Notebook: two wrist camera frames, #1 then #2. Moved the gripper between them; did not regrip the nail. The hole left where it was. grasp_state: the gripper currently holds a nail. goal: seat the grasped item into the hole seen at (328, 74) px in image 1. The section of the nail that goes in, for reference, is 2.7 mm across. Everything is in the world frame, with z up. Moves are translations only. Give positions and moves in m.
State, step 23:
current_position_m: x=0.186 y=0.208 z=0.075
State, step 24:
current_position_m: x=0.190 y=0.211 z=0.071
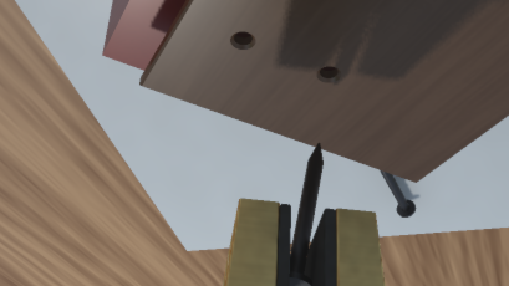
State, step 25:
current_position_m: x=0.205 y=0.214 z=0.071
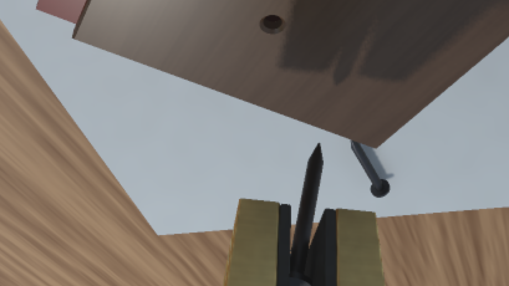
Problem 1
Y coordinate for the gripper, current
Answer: 0.214
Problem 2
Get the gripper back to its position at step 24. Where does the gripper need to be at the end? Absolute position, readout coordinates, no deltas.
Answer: x=0.190 y=0.211 z=0.071
